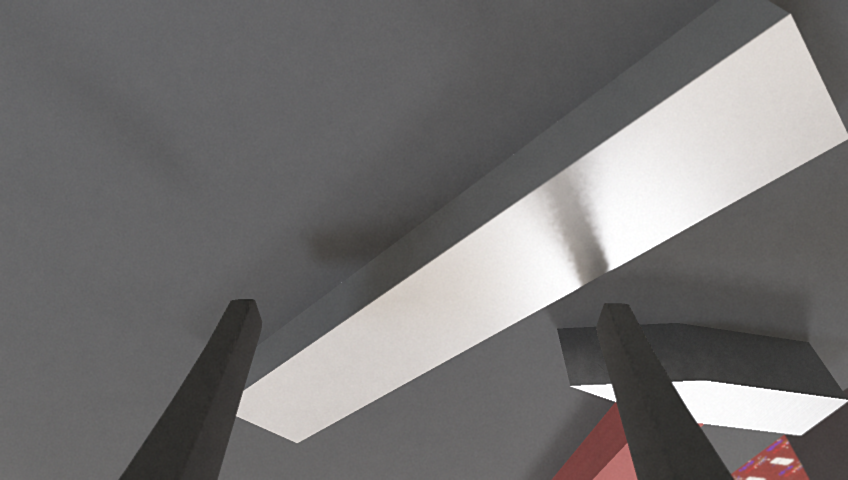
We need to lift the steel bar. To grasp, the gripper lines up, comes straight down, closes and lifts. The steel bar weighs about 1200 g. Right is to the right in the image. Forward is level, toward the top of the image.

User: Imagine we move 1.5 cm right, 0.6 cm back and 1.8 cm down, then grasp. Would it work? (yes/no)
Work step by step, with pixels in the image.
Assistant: Open fingertips: [324, 281] and [629, 284]
Their height above the table: 0.8 cm
Way in: clear.
The fingers overlap it by 1.2 cm from their tips.
They meet a corner or a slope.
That's too steep for friction to hold.
Answer: no
